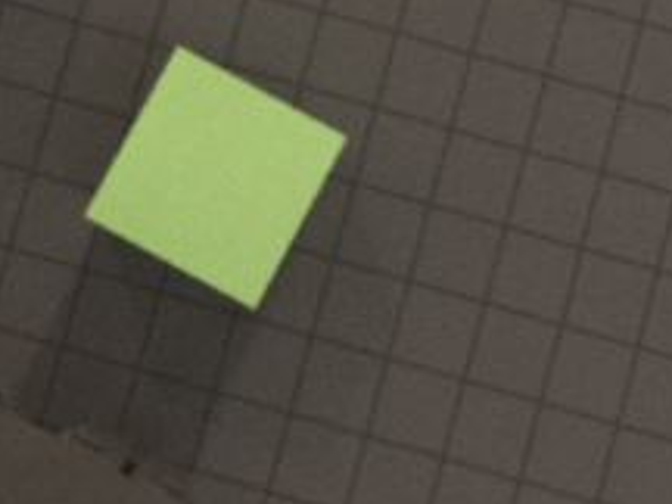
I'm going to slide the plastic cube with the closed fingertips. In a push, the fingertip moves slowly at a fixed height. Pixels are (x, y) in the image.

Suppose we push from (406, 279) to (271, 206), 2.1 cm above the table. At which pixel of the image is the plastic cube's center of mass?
(219, 177)

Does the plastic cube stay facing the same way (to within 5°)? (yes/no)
yes
